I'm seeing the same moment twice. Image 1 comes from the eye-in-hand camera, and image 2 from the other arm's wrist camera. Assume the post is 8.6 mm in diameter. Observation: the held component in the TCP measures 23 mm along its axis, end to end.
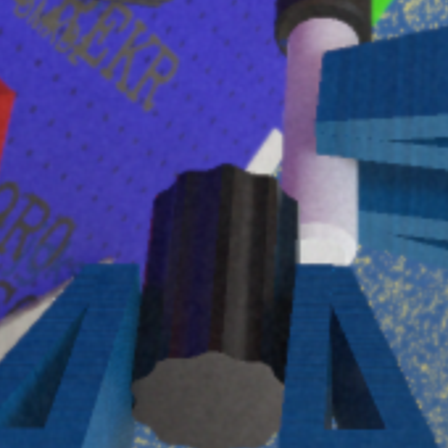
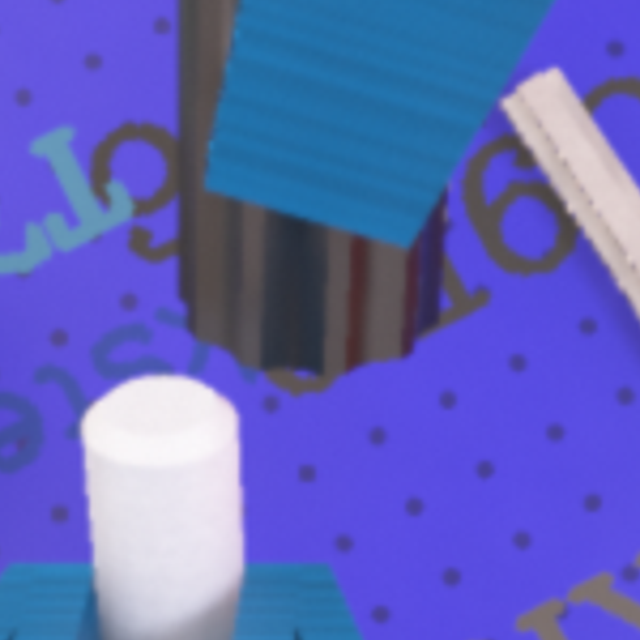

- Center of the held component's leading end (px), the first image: (226, 217)
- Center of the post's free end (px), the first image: (316, 257)
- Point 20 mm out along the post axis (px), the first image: (310, 417)
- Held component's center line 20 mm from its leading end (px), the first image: (215, 374)
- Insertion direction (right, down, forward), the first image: [0.01, -0.73, 0.68]
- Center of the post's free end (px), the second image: (158, 406)
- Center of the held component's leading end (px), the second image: (309, 306)
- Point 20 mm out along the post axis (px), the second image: (136, 77)
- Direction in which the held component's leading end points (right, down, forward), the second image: [-0.06, 0.84, 0.55]
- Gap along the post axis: 1.3 mm
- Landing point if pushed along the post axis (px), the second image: (309, 325)
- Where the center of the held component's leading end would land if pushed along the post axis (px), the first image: (227, 207)

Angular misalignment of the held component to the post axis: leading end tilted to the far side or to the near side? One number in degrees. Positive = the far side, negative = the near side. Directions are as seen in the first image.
3

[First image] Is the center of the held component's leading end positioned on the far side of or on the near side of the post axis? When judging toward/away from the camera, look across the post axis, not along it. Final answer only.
Near side

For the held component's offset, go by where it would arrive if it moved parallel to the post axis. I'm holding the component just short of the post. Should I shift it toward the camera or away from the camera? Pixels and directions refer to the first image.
I should shift it away from the camera.

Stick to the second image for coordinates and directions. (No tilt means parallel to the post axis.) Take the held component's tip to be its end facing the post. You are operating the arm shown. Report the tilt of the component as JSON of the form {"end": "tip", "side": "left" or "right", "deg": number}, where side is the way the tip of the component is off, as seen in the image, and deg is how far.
{"end": "tip", "side": "left", "deg": 3}

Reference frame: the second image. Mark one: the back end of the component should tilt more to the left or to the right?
left

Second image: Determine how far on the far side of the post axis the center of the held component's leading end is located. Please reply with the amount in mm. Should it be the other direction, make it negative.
8.1
